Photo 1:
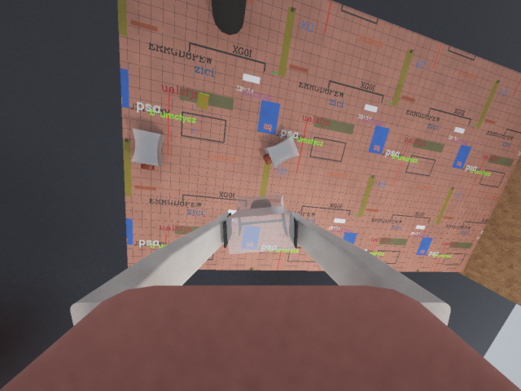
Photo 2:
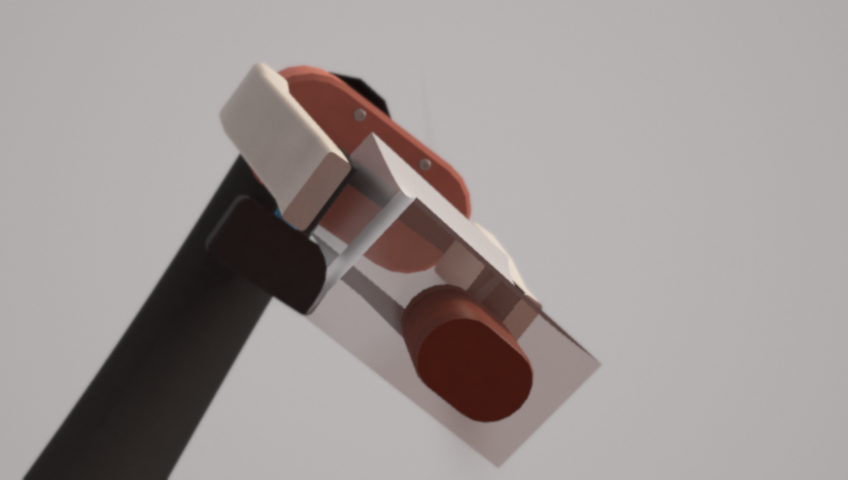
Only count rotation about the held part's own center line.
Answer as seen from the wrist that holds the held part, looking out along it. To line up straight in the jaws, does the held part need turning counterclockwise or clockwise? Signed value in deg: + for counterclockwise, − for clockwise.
-5

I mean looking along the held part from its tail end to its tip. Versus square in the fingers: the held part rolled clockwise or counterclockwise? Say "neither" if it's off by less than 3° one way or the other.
Counterclockwise

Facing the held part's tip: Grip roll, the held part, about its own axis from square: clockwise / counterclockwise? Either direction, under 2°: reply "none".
Clockwise
